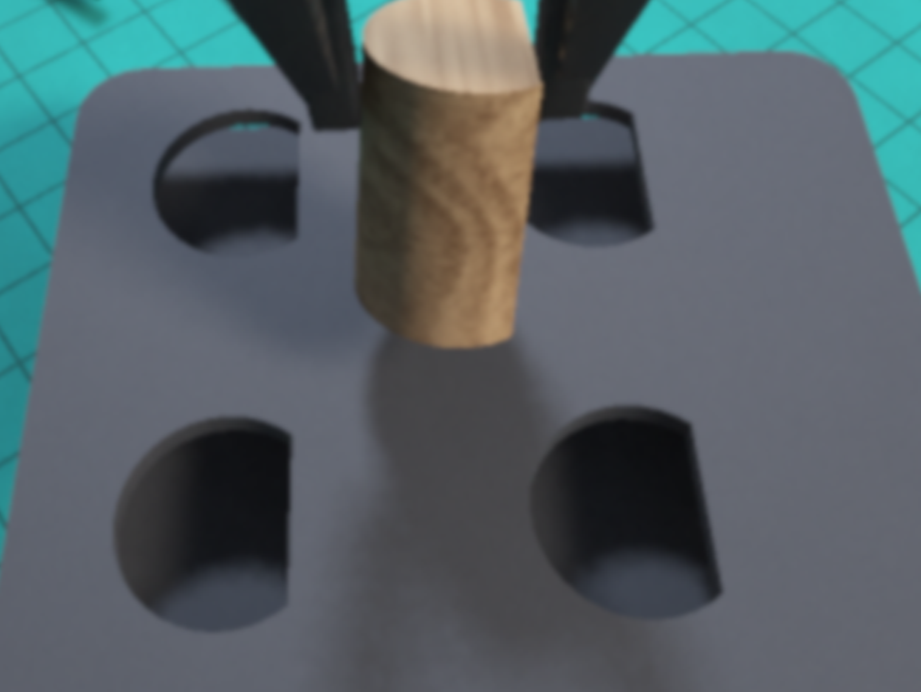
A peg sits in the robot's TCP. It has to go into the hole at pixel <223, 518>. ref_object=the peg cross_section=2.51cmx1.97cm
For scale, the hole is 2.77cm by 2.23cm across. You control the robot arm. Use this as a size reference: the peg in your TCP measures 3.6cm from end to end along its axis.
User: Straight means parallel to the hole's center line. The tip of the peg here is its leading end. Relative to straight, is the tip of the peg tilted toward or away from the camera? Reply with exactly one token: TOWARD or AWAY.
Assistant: TOWARD
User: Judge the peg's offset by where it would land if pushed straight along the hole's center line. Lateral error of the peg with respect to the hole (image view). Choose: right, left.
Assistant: Right
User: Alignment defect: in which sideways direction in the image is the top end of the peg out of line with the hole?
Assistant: Right
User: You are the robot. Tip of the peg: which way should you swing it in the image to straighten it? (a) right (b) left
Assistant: a
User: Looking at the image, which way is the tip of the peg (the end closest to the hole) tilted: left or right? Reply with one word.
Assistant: left
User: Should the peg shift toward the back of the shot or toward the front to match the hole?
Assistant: Toward the front
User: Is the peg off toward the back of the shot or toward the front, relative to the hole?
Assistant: Toward the back
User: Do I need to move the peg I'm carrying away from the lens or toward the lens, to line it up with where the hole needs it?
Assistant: I need to move it toward the lens.
